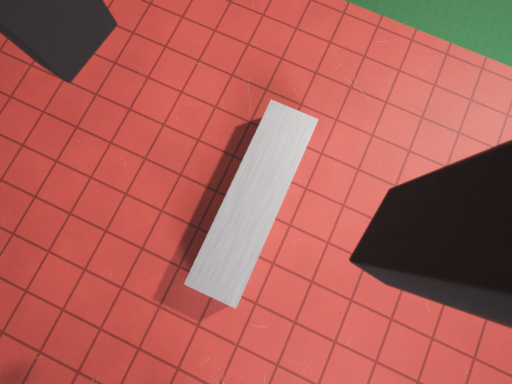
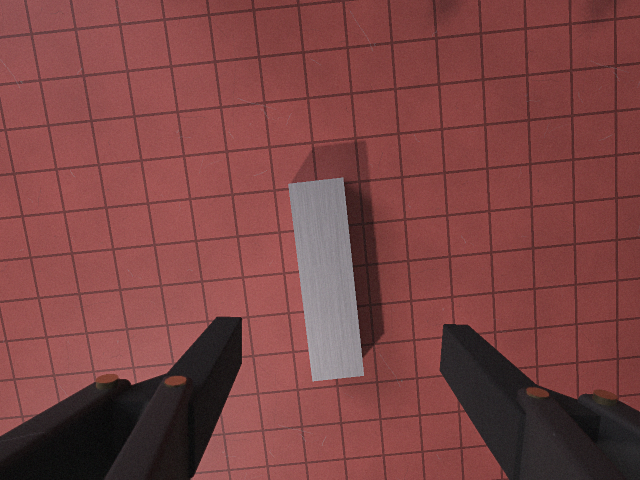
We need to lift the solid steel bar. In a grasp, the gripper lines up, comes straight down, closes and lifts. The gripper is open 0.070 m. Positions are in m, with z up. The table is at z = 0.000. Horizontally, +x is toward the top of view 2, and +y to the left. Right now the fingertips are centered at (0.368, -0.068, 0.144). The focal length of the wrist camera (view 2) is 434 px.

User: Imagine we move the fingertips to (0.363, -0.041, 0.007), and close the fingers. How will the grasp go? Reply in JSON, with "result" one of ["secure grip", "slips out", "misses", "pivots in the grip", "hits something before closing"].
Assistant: {"result": "hits something before closing"}

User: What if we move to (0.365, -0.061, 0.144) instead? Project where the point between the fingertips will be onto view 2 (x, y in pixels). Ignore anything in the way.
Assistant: (322, 353)

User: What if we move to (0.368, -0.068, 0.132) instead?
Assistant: (340, 332)

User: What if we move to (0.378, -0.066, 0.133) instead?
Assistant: (334, 308)

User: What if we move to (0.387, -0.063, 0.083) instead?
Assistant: (324, 260)

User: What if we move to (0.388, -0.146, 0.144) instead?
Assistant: (568, 289)

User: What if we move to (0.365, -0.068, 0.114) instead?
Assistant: (338, 325)

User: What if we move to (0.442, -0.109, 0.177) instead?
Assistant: (510, 113)
